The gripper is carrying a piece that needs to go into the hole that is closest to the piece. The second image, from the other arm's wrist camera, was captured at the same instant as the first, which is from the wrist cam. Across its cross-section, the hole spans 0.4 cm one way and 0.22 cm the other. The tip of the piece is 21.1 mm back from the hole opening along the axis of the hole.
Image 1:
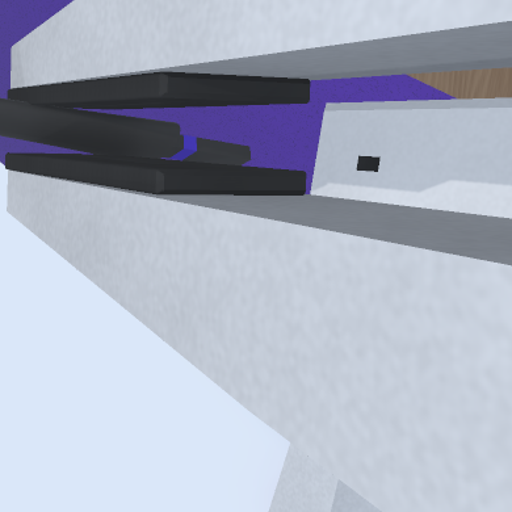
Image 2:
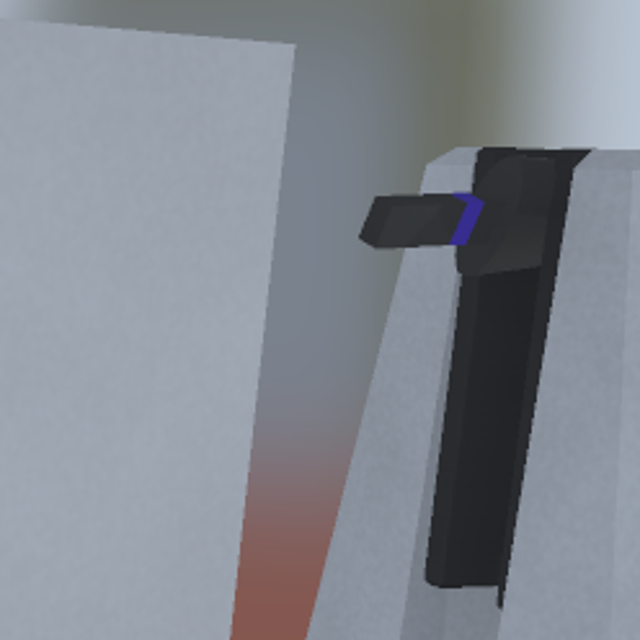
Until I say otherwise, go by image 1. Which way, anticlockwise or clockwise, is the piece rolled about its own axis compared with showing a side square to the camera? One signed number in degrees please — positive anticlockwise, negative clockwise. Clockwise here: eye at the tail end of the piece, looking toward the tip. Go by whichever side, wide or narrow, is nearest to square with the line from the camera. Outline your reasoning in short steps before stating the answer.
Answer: Across its tip, its midline runs from [242, 151] to [243, 164]
Square to the camera, that would run from [243, 150] to [241, 164]
So it's rolled about 25° anticlockwise
Answer: 25
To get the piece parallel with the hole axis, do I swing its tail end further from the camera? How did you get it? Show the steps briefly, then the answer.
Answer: If it were straight, the piece would be seen about 54° from end-on
It's seen about 57° from end-on
Its tail end leans 57 - 54 = 3° further from the camera, so its tip points nearer to the camera
Answer: No
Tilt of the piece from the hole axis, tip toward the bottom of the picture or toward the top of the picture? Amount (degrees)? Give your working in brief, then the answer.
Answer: Tip at [242, 157]
30 mm back along its center line: [36, 123]
If it were straight, that would be at [42, 119]
The difference has a component of 5.3 px toward the bottom of the picture
At about 7.91 px/mm, that's 5.3 / 7.91 = 0.7 mm
Its tail end leans asin(0.7 / 30) = 1° that way, so its tip points toward the top of the picture
Answer: Up, 1°
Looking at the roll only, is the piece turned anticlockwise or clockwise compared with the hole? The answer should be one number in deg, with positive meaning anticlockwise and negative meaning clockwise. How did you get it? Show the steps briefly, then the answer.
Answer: Across its tip, its midline runs from [242, 151] to [243, 164]
Matched to the hole, that would run from [243, 150] to [241, 164]
So it's rolled about 22° anticlockwise
Answer: 22
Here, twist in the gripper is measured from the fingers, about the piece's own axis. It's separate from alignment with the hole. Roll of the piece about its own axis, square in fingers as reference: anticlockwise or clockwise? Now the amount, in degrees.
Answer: Anticlockwise, 22°
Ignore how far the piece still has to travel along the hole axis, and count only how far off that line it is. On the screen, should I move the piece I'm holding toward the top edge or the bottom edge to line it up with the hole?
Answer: top
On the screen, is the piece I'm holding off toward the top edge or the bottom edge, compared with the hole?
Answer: bottom
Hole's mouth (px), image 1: [368, 163]
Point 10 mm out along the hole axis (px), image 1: [311, 152]
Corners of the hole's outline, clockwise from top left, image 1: [358, 155], [380, 156], [377, 171], [356, 170]
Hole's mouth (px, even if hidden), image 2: [146, 213]
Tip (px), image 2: [374, 222]
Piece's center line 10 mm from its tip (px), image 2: [464, 218]
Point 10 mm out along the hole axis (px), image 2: [245, 217]
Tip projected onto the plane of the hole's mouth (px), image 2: [171, 216]
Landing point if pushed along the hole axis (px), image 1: [365, 181]
